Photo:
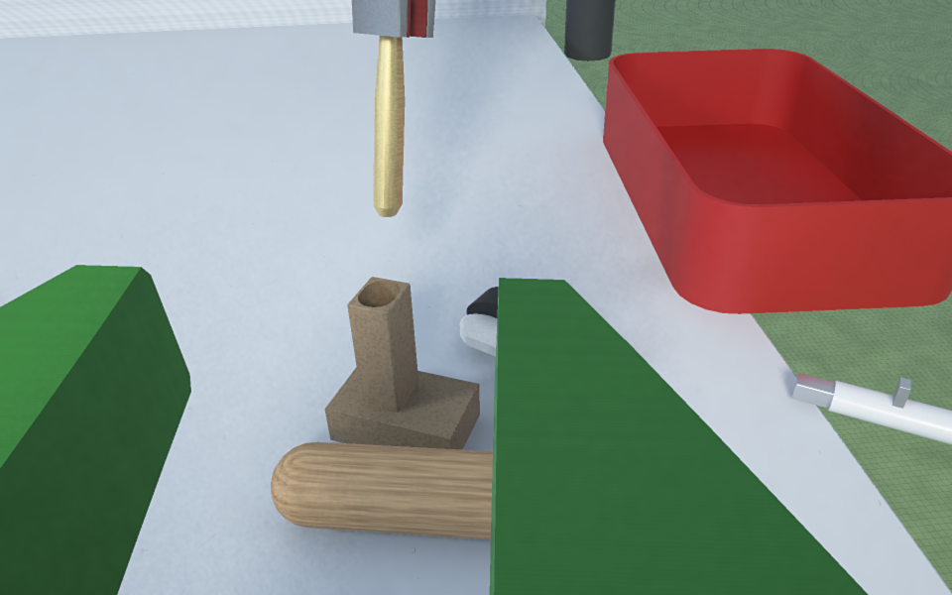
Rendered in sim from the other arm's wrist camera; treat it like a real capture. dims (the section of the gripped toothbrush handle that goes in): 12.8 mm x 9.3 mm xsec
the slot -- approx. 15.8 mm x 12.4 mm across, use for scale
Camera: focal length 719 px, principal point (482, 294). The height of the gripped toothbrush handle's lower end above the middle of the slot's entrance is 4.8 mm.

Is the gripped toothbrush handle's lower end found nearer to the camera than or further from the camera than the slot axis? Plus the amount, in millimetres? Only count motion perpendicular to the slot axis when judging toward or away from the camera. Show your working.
Lower end at (387, 214), slot at (379, 293)
Gap along the axis ≈ 4.8 mm
Pushed straight in, it lands at (388, 225)
Its miss has a component of 66.0 px further from the camera
Scale that way ≈ 1.43 px/mm
Offset = 66.0 / 1.43 = 46.2 mm
Final answer: further, 46.2 mm
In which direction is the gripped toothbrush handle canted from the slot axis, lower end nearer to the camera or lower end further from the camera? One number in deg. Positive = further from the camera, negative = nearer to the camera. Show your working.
If it were straight, the gripped toothbrush handle would be seen about 63° from end-on
It's seen about 75° from end-on
Its top leans 75 - 63 = 12° further from the camera, so its lower end points nearer to the camera
Final answer: -12
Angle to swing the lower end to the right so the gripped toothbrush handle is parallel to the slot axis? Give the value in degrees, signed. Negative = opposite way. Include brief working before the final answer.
Lower end at (387, 214)
50 mm back along its center line: (390, 77)
If it were straight, that would be at (374, 83)
The difference has a component of 17.2 px to the right
At about 2.9 px/mm, that's 17.2 / 2.9 = 5.9 mm
Its top leans asin(5.9 / 50) = 7° that way, so its lower end points to the left
Final answer: 7
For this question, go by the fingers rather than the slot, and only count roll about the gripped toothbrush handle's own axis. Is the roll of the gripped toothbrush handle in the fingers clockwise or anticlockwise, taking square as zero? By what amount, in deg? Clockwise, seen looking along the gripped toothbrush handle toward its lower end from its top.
anticlockwise, 10 degrees
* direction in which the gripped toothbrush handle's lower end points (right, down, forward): [-0.07, 0.93, 0.36]
